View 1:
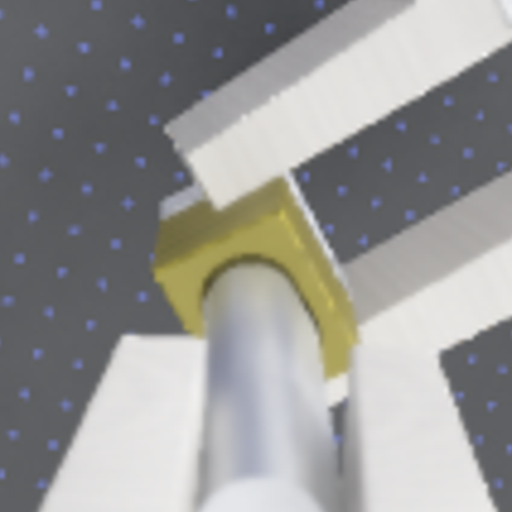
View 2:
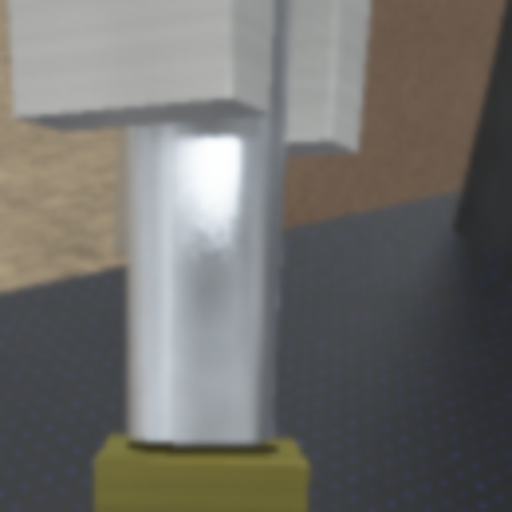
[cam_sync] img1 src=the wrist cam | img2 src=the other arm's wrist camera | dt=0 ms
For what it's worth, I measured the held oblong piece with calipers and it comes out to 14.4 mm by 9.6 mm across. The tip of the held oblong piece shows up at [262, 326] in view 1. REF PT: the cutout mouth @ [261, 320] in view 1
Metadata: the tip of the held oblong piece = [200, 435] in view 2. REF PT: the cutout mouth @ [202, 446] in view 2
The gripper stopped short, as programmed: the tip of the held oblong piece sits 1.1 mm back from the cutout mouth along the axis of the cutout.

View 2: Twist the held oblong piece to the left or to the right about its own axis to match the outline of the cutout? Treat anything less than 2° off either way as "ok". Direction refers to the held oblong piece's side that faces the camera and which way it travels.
ok
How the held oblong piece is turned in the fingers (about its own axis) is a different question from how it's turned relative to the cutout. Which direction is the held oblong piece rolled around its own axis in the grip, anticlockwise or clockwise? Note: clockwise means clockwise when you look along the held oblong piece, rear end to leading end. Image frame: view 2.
anticlockwise
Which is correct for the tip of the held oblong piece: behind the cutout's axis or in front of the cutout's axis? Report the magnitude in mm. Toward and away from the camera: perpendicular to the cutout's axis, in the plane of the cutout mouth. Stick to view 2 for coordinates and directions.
0.0 mm
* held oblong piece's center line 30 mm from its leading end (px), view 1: [270, 458]
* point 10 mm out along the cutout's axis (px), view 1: [263, 357]
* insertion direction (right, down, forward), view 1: [-0.05, -0.45, 0.89]
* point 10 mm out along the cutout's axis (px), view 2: [205, 343]
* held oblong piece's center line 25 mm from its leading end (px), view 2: [206, 162]
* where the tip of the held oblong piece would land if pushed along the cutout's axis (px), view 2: [199, 446]
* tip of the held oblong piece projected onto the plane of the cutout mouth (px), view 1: [262, 322]
